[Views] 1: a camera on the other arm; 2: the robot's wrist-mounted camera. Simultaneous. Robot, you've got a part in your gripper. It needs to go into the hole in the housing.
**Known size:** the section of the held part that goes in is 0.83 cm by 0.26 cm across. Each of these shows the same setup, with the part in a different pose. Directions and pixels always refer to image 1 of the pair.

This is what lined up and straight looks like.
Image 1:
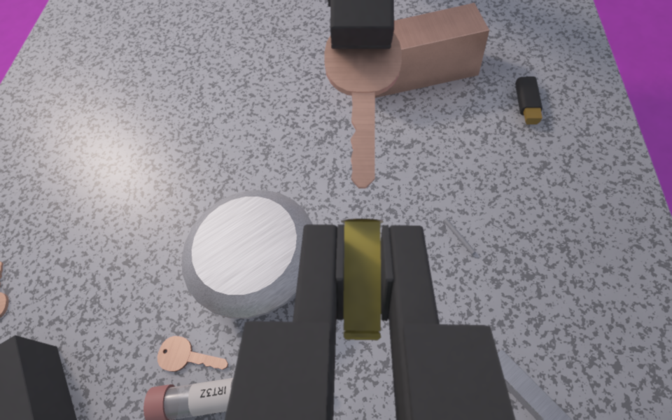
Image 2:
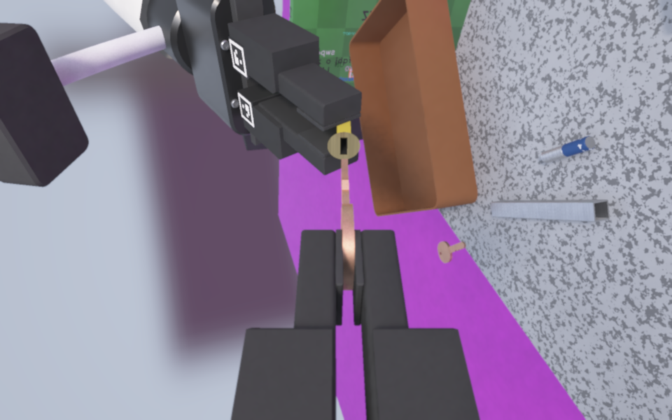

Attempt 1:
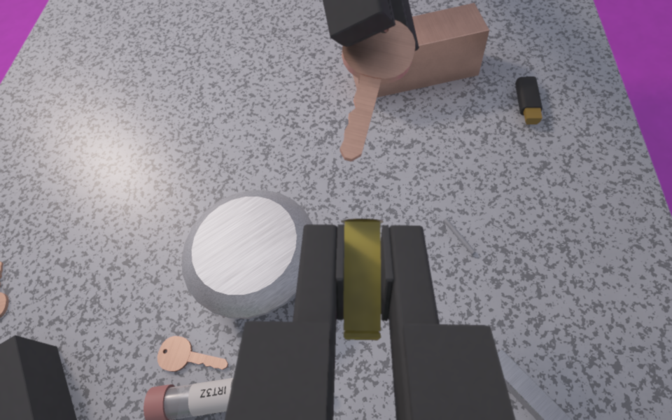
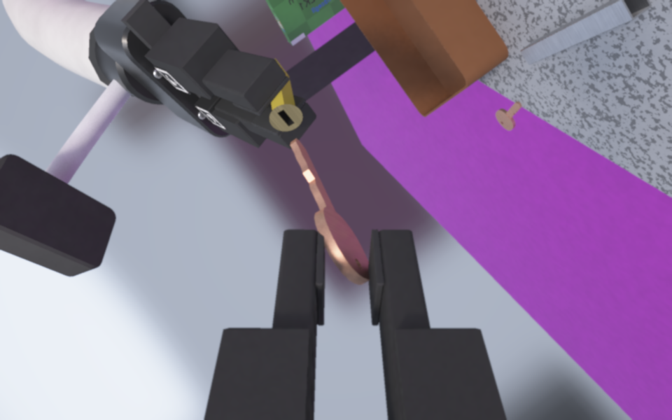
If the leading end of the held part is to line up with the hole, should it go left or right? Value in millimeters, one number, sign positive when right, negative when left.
5.0
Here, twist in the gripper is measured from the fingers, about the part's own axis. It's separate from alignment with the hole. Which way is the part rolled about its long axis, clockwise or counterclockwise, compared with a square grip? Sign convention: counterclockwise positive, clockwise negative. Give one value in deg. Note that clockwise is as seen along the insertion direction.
27.8
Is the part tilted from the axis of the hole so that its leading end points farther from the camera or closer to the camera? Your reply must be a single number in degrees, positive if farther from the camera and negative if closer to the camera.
-6.8
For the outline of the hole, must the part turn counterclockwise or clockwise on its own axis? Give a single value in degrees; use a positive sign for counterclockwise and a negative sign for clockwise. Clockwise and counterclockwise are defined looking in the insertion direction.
-2.2
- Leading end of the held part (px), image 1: [348, 159]
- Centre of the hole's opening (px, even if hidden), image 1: [362, 221]
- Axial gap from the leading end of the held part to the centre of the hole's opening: 22.9 mm

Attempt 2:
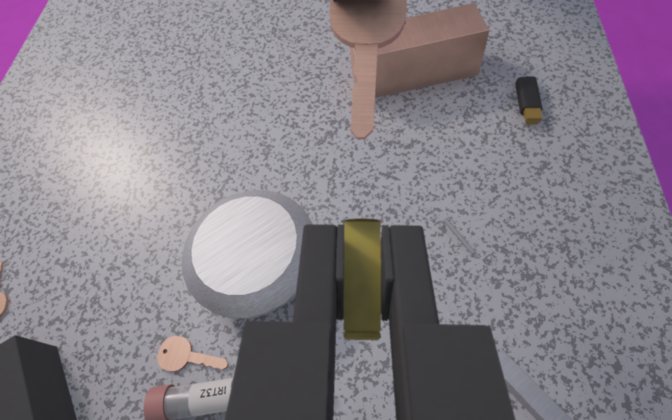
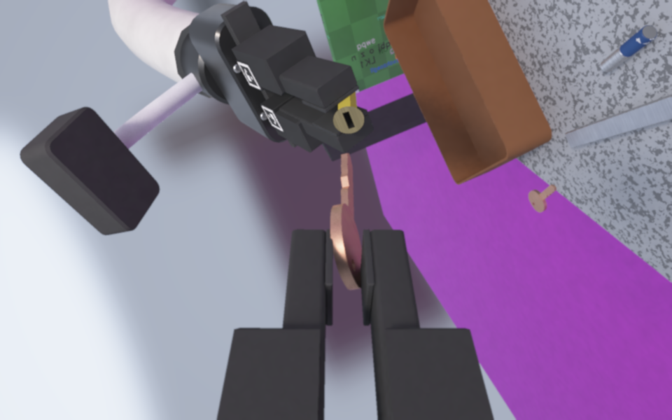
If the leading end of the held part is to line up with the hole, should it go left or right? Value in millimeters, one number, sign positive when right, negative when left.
0.7
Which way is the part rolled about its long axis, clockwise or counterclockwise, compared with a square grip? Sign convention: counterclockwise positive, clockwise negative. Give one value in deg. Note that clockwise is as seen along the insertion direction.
17.7
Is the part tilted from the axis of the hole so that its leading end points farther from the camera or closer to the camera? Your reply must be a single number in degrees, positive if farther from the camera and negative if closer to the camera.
1.8
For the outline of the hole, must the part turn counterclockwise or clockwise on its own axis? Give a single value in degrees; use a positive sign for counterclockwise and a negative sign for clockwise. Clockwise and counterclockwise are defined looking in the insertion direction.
3.3
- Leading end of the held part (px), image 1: [360, 138]
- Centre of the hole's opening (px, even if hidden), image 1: [362, 221]
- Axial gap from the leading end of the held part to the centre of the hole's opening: 28.7 mm
